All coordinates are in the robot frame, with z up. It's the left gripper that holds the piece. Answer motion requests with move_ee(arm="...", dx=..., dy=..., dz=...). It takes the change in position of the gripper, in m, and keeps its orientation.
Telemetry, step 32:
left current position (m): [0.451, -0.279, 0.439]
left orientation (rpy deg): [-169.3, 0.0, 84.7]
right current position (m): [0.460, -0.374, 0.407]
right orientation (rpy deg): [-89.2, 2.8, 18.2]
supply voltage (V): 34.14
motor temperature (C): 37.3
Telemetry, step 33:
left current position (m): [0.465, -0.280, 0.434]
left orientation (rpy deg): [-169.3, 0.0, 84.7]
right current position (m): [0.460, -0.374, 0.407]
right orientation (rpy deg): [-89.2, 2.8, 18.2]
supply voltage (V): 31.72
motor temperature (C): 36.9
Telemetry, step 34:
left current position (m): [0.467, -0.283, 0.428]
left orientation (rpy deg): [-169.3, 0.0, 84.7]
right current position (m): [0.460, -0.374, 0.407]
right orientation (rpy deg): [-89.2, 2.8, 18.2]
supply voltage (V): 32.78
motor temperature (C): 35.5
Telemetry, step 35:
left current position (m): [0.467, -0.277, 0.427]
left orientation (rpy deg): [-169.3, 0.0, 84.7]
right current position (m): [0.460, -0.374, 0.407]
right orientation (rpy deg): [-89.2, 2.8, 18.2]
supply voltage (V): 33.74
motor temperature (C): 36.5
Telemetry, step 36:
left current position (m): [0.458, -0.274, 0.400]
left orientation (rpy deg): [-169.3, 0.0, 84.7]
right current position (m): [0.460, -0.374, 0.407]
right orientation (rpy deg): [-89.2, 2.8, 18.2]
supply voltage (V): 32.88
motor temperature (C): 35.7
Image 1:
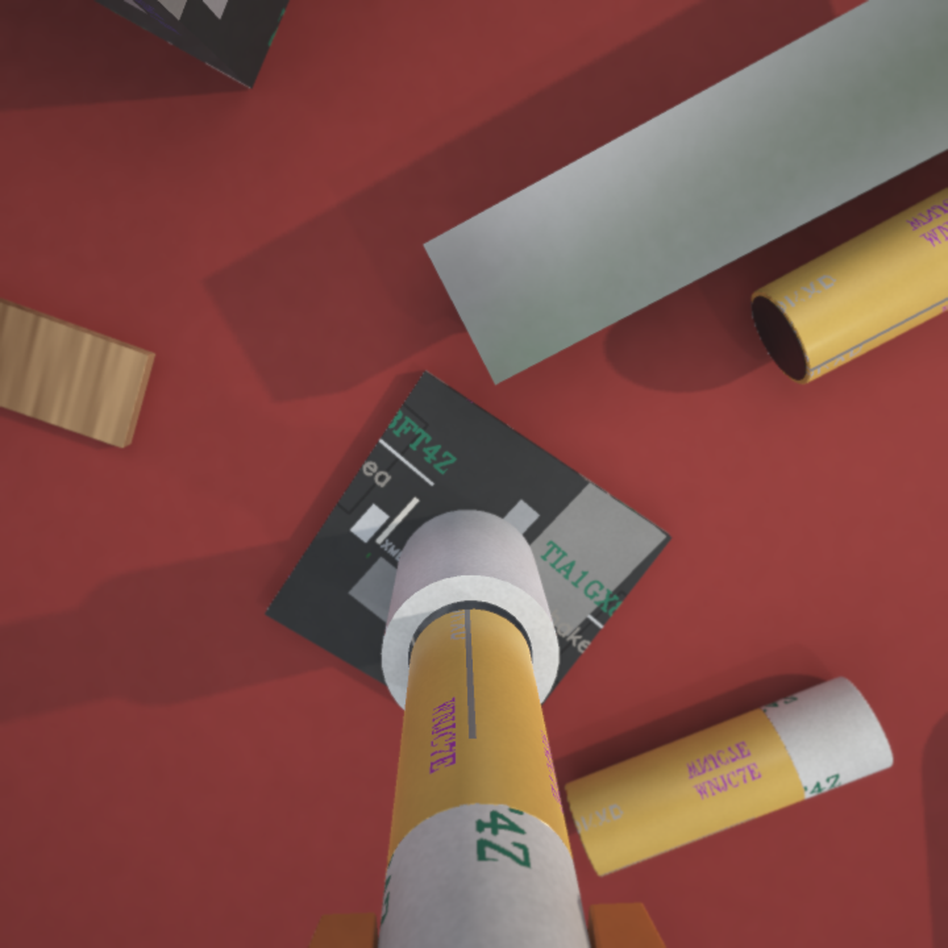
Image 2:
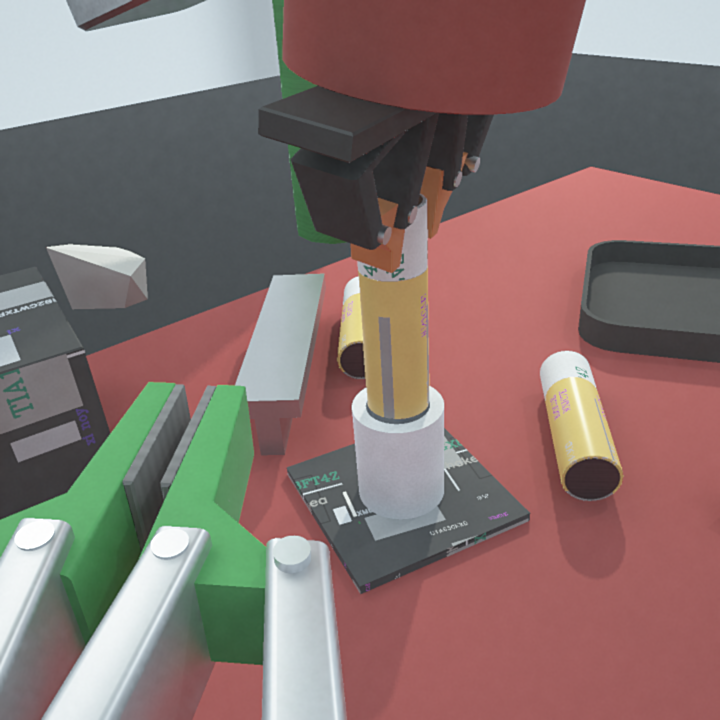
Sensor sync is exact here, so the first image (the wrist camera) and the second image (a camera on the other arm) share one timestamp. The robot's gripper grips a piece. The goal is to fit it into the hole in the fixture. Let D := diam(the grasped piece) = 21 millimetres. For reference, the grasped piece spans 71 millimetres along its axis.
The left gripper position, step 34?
[0.467, -0.283, 0.428]
